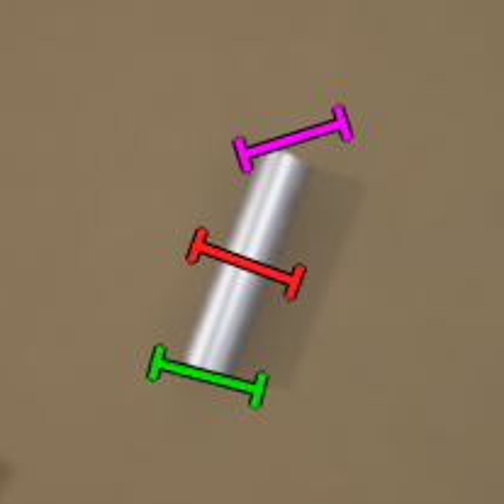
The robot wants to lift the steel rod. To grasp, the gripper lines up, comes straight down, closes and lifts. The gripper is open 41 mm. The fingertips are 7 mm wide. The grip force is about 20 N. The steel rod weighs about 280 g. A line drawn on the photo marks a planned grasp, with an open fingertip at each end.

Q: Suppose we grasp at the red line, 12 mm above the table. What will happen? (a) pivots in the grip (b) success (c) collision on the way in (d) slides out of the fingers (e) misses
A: b
